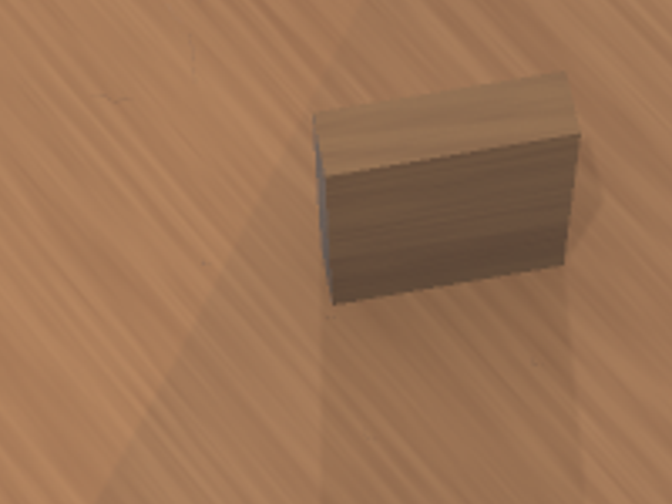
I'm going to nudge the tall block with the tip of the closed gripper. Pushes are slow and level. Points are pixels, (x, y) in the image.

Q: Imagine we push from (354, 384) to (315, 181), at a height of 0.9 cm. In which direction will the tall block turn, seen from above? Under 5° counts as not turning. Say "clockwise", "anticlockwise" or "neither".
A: clockwise
